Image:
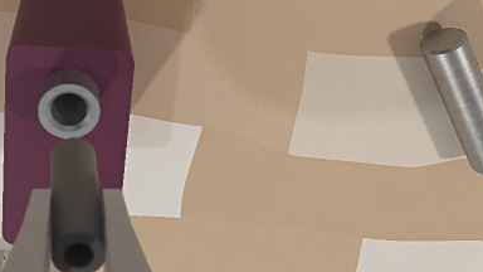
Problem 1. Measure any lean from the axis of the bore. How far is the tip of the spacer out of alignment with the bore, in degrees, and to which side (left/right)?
2 degrees, left

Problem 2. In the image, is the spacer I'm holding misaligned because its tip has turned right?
No

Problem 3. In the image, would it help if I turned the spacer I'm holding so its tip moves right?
Yes

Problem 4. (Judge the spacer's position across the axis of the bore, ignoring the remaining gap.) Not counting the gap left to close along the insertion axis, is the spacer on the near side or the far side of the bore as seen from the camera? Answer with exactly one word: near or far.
near

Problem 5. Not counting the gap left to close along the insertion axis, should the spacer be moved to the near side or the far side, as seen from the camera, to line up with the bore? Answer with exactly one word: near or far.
far

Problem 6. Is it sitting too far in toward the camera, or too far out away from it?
Too far in toward the camera

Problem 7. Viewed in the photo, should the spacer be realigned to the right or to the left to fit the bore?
Left
